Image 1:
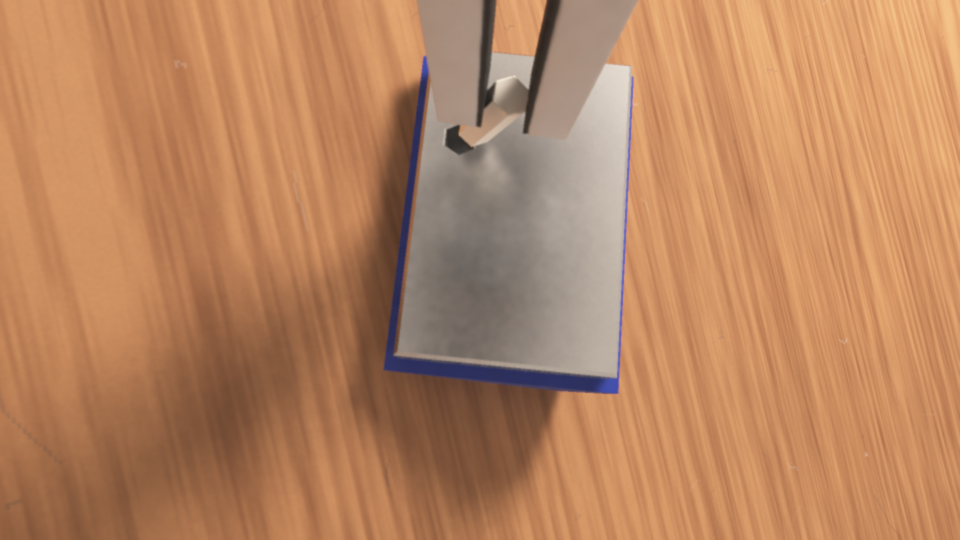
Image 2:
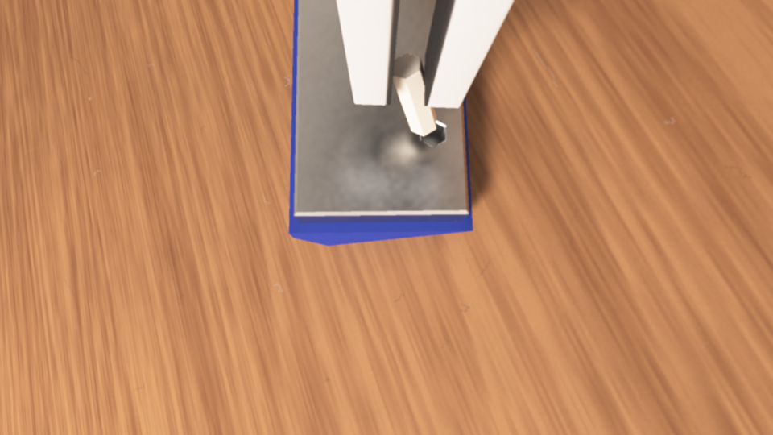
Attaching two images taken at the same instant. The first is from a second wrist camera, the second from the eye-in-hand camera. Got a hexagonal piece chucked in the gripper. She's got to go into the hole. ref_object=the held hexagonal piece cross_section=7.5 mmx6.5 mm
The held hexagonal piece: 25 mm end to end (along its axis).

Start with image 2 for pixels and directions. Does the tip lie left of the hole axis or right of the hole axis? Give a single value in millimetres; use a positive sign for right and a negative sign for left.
-3.1

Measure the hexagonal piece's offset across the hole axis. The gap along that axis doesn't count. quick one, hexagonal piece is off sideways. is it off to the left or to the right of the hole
to the left

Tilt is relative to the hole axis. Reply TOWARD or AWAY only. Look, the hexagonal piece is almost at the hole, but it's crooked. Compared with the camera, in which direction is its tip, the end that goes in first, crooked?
TOWARD

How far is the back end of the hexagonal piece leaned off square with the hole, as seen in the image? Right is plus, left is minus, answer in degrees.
-17°

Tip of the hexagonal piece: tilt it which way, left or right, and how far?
17° to the left
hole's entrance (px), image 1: (460, 138)
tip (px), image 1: (474, 130)
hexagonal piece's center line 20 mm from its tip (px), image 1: (503, 103)
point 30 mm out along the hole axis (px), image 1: (459, 66)
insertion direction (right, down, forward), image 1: [-0.02, 0.20, 0.98]
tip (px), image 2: (424, 124)
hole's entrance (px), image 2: (433, 133)
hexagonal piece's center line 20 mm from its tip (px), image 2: (409, 78)
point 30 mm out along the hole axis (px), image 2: (450, 81)
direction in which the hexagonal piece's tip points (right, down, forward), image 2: [0.25, 0.34, 0.91]
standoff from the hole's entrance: 5.6 mm
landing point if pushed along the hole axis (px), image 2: (421, 132)
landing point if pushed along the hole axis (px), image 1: (473, 141)
